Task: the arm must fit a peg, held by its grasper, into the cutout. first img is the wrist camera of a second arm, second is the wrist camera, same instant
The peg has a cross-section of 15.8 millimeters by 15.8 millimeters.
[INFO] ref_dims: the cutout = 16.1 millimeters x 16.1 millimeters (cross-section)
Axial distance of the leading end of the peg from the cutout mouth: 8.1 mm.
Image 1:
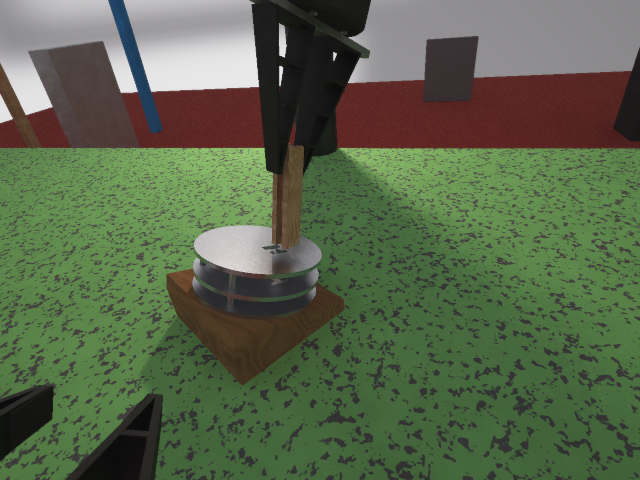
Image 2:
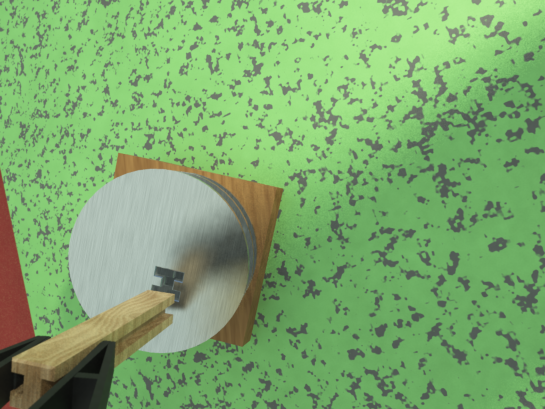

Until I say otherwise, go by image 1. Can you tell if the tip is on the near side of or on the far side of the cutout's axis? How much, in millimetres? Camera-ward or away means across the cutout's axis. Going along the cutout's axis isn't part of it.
Near side, 6 mm
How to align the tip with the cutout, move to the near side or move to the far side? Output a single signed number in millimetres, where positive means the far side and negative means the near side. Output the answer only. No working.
+6
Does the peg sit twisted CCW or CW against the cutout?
It sits twisted 7.2° CCW.
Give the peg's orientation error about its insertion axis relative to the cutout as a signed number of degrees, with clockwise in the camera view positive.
-7.2°
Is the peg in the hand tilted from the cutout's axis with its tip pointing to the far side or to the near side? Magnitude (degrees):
Far side, 3.9 degrees
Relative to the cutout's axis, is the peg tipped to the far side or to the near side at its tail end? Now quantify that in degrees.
Near side, 3.9 degrees
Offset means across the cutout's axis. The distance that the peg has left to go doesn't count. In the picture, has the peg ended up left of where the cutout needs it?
No
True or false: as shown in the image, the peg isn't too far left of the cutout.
True
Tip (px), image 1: (285, 244)
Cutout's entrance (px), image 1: (275, 249)
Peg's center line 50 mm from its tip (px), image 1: (287, 184)
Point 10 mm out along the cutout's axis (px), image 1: (276, 238)
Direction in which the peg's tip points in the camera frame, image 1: [-0.07, 0.91, 0.41]
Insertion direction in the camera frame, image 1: [-0.15, 0.93, 0.34]
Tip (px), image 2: (160, 306)
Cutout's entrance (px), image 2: (167, 283)
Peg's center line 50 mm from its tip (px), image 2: (95, 346)
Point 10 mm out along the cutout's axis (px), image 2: (159, 289)
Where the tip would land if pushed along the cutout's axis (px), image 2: (166, 300)
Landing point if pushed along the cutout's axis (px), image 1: (284, 253)
